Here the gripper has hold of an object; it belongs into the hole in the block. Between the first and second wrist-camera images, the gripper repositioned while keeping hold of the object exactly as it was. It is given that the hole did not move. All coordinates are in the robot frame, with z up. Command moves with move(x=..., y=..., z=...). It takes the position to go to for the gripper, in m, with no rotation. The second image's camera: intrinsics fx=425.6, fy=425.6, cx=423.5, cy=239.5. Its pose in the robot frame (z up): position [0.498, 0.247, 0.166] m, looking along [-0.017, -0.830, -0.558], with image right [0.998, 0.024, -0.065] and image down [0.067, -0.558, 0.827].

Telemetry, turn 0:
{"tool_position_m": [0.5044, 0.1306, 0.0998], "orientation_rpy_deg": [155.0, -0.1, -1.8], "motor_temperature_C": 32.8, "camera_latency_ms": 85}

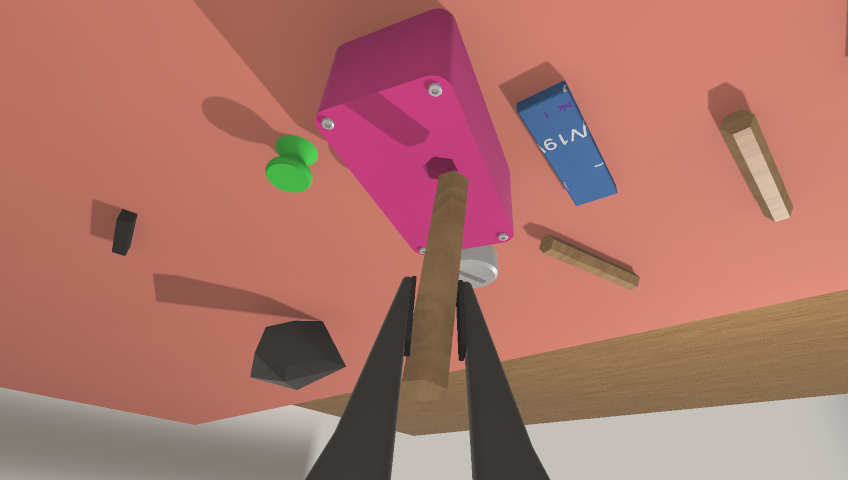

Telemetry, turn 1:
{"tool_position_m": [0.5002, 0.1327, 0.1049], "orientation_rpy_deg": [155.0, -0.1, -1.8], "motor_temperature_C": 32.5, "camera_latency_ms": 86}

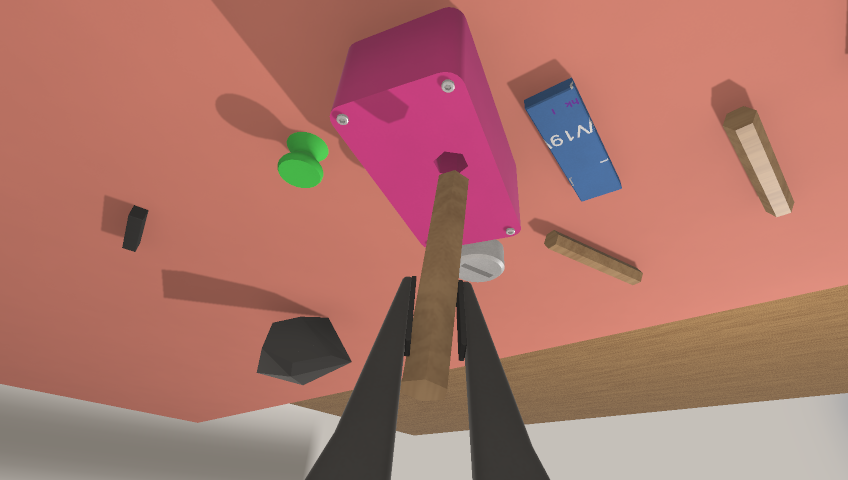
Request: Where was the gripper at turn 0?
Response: [0.5044, 0.1306, 0.0998]
